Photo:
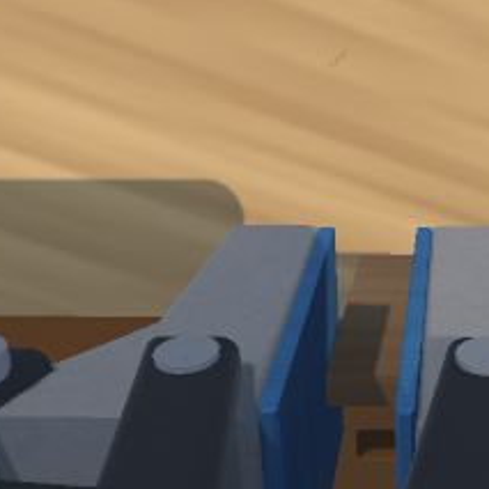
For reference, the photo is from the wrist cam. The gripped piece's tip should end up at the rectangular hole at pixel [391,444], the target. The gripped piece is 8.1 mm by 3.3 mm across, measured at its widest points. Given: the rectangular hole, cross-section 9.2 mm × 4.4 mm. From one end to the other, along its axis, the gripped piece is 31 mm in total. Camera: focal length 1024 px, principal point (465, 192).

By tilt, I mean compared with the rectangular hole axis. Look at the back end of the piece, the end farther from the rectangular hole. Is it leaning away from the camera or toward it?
Toward it

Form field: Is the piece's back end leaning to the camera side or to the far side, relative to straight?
The back end leans 2.1° to the camera side.

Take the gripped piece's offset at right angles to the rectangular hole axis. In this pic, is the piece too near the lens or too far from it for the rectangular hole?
Too near

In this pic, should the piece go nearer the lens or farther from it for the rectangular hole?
Farther
